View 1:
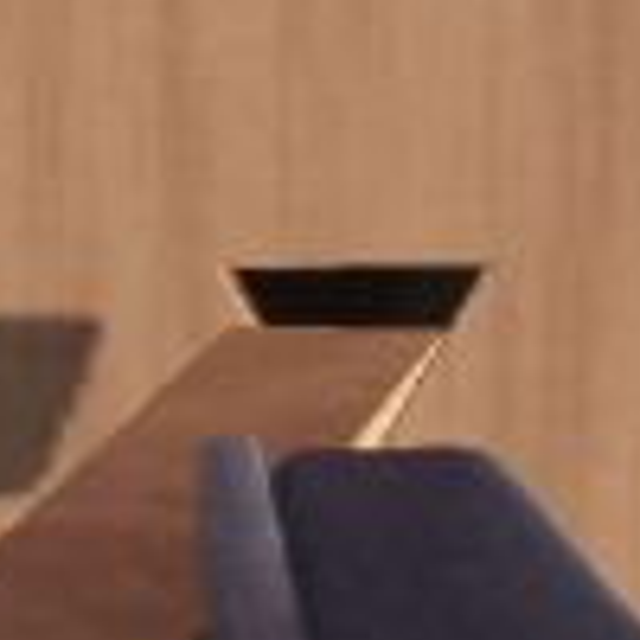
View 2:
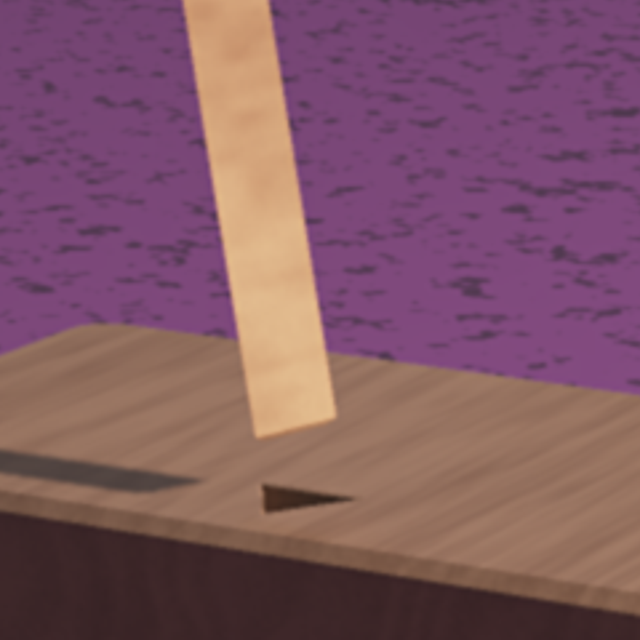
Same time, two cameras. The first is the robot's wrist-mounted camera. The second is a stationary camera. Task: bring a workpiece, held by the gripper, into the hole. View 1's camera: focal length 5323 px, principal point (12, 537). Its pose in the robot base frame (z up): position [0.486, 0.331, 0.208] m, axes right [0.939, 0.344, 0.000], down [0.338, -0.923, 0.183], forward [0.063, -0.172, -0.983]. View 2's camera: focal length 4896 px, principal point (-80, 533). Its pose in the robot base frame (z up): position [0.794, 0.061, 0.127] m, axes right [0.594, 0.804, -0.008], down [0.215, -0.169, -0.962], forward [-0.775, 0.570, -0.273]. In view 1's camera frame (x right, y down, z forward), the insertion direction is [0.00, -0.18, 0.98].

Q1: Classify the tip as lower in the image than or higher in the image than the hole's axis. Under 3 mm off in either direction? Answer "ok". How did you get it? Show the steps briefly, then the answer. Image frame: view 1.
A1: Tip at (339, 388), hole at (353, 342)
Gap along the axis ≈ 5.6 mm
Pushed straight in, it lands at (329, 363)
Its miss has a component of 21.3 px down in the image
Scale that way ≈ 28.02 px/mm
Offset = 21.3 / 28.02 = 0.8 mm
Answer: ok
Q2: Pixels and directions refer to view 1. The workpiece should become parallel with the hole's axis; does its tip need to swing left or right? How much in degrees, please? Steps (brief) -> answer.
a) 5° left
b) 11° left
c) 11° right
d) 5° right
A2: Tip at (339, 388)
30 mm back along its center line: (197, 549)
If it were straight, that would be at (402, 550)
The difference has a component of 203.8 px left
At about 34.7 px/mm, that's 203.8 / 34.7 = 5.9 mm
Its rear end leans asin(5.9 / 30) = 11° that way, so its tip points right
Answer: b
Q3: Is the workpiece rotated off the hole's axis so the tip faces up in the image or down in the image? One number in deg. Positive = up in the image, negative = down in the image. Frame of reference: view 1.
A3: 0
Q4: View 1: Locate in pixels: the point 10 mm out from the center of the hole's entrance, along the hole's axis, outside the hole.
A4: (372, 386)
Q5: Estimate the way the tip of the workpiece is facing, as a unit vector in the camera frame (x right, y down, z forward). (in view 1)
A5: [0.20, -0.18, 0.96]
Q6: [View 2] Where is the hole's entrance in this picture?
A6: (295, 498)
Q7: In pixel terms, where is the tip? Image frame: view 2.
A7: (283, 431)
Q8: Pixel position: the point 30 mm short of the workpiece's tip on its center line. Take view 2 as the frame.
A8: (221, 60)
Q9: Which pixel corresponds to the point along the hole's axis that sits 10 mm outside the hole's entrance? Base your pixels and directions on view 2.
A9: (297, 377)
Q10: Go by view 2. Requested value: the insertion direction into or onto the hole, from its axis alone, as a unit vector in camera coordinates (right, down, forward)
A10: [0.01, 0.96, 0.27]
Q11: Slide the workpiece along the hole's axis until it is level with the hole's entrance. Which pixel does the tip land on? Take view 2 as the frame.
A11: (282, 498)
